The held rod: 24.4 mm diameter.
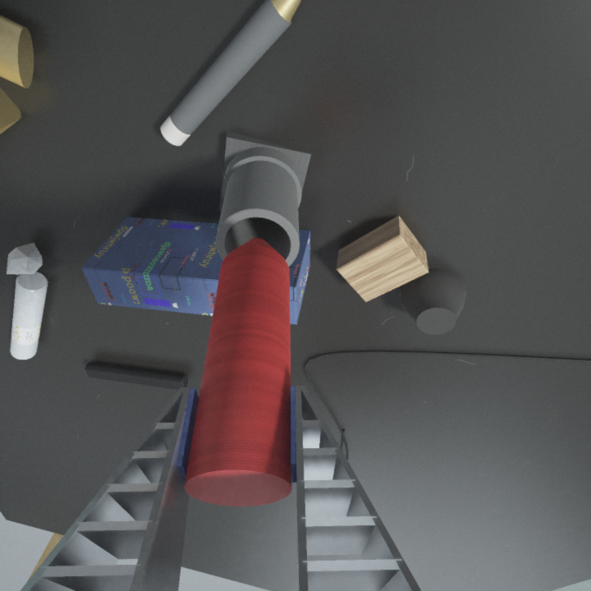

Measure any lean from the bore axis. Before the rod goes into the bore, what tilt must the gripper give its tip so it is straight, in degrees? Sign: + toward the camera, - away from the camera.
-3°
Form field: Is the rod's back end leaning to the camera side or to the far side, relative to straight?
The back end leans 3° to the far side.
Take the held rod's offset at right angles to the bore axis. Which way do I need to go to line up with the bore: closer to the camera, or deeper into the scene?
Deeper into the scene.
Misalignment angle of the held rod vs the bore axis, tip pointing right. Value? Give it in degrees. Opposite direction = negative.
0
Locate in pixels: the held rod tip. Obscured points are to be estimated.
[257, 246]
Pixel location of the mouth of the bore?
[257, 245]
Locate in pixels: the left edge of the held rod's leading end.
[246, 245]
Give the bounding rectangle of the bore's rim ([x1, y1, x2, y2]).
[224, 217, 290, 270]
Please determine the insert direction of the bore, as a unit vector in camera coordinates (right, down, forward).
[-0.02, -0.69, 0.72]
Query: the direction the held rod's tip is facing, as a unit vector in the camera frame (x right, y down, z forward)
[-0.02, -0.72, 0.69]
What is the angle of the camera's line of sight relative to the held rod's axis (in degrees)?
39
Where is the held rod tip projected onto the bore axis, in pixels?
[256, 255]
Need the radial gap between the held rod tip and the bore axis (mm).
4
